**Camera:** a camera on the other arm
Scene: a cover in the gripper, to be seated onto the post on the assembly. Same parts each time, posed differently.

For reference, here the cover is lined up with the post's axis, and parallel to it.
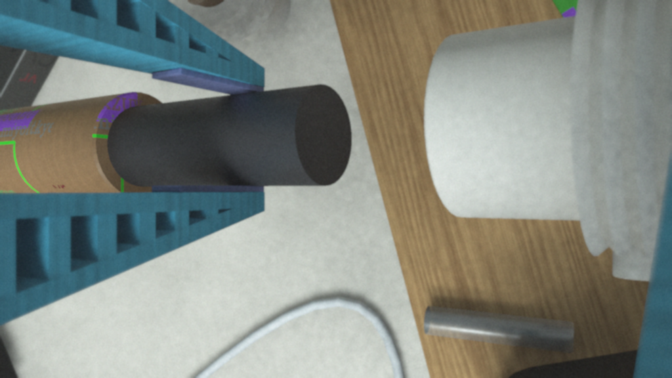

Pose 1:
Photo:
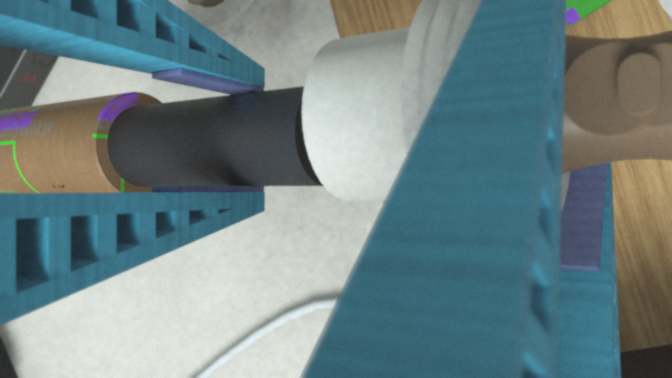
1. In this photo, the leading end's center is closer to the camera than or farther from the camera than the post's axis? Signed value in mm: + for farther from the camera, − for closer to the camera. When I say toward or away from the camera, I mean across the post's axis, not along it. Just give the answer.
0.5

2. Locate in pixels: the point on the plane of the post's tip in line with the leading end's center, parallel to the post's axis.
(325, 122)

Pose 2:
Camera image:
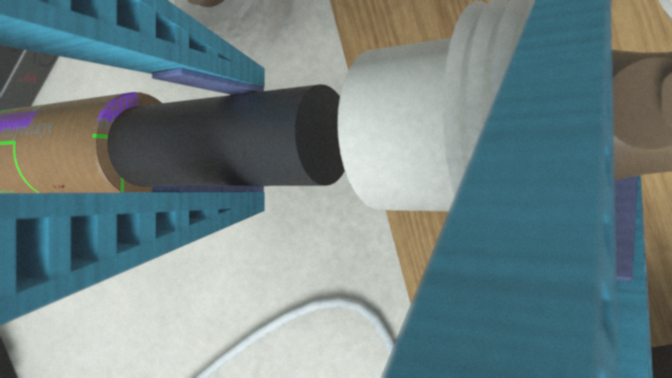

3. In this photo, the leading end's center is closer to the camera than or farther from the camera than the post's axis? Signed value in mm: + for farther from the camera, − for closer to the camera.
4.8

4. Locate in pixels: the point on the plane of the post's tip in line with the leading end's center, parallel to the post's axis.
(337, 133)

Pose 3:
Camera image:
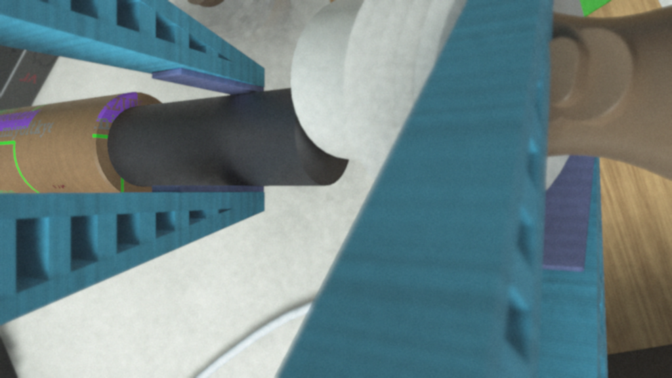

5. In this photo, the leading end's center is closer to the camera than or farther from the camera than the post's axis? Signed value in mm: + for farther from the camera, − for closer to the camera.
4.2

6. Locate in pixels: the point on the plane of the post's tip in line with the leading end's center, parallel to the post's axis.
(331, 83)

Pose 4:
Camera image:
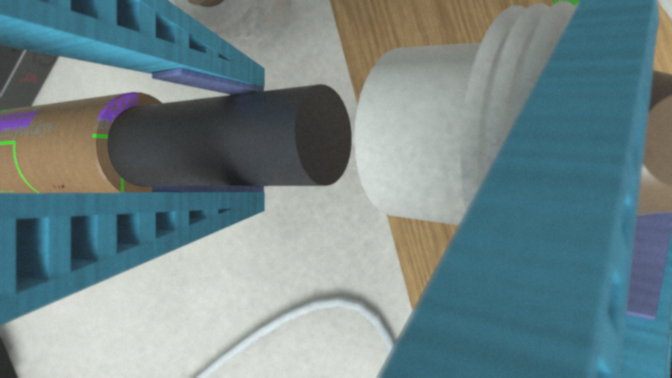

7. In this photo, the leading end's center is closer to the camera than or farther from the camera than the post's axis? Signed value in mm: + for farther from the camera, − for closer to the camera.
2.0

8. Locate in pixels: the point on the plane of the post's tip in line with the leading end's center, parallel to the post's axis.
(330, 137)

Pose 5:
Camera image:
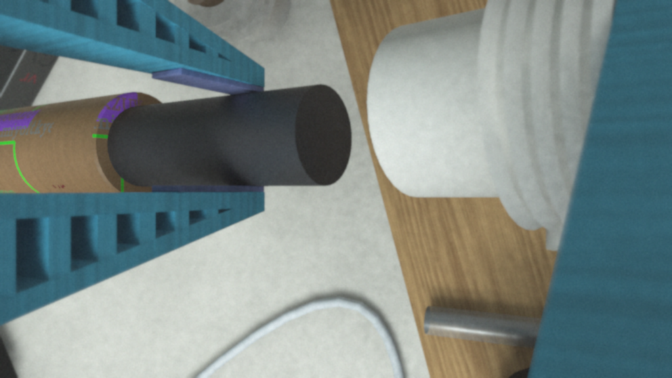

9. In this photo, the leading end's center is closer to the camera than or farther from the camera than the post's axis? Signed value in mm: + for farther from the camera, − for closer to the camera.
2.1

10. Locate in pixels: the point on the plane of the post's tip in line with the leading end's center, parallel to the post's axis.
(329, 119)

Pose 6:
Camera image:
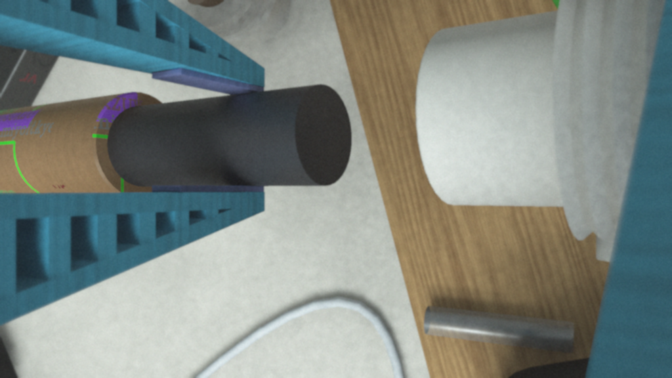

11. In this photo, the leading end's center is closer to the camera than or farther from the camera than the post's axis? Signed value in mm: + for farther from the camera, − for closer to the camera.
3.1

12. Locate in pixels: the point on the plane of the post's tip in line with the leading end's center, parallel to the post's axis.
(333, 126)

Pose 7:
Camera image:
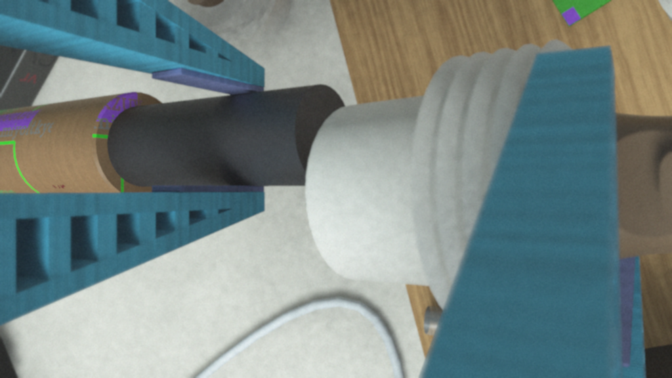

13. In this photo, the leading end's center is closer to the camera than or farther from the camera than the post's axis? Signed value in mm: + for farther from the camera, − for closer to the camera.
-6.9

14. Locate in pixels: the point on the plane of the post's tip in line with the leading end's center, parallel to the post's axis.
(308, 192)
